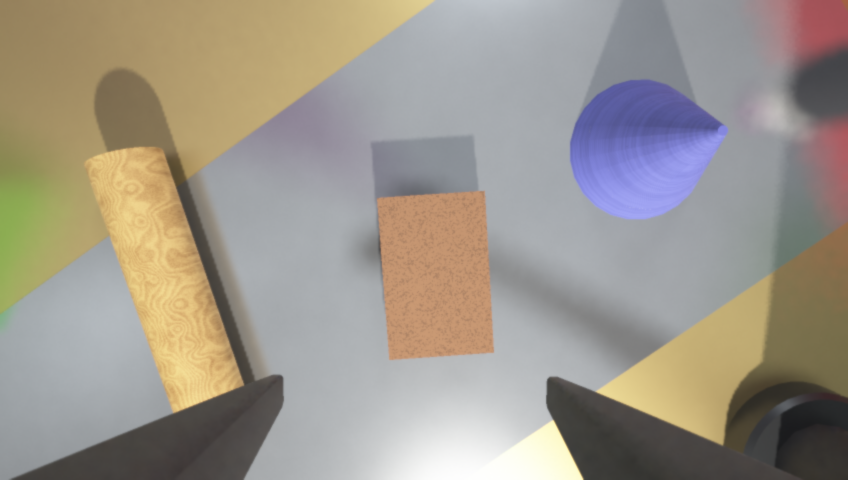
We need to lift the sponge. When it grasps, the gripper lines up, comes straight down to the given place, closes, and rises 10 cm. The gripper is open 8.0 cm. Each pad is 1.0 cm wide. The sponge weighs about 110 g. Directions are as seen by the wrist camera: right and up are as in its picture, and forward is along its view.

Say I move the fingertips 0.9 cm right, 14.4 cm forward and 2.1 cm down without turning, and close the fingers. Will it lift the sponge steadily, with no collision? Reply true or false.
true

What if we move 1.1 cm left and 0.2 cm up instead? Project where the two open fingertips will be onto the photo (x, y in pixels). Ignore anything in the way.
(247, 382) and (510, 384)

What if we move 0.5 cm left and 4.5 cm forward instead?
(304, 353) and (504, 355)
